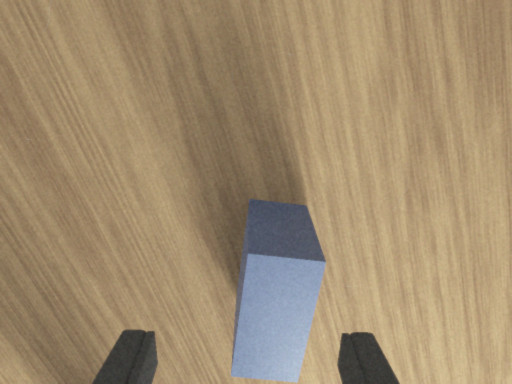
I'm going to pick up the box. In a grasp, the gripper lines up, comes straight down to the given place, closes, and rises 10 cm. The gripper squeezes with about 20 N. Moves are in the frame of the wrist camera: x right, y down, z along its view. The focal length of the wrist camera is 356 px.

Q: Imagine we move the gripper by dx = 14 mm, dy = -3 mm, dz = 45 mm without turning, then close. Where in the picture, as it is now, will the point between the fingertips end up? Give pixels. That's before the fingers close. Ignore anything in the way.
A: (281, 298)

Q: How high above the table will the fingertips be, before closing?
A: 73 mm

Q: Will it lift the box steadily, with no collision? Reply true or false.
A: false
